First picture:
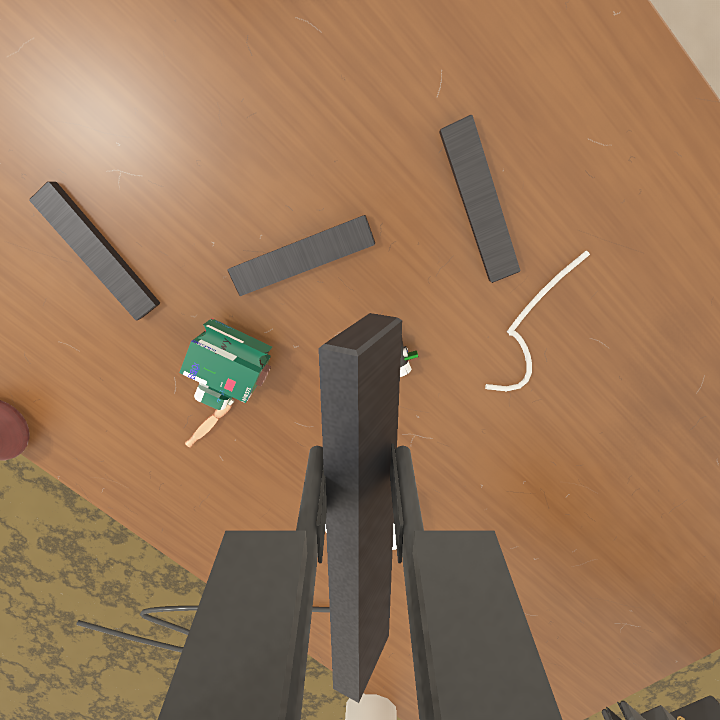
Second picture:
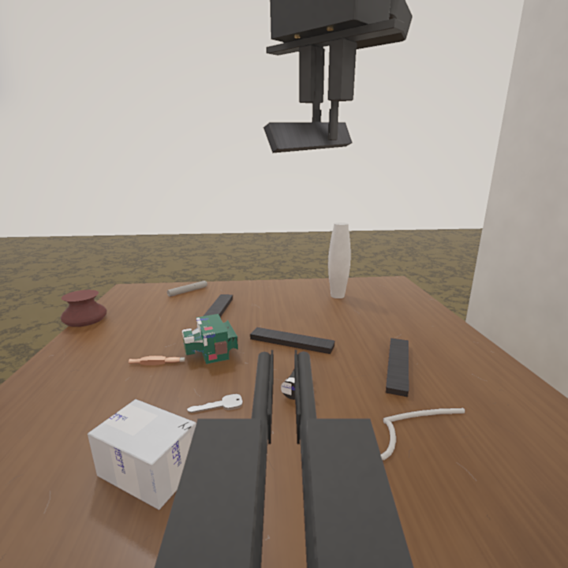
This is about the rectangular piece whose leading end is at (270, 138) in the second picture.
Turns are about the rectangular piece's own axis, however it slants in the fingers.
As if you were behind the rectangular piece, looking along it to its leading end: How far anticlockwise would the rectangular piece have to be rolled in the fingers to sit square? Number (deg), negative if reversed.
+27
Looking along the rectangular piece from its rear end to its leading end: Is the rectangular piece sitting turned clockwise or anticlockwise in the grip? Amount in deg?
27 degrees clockwise
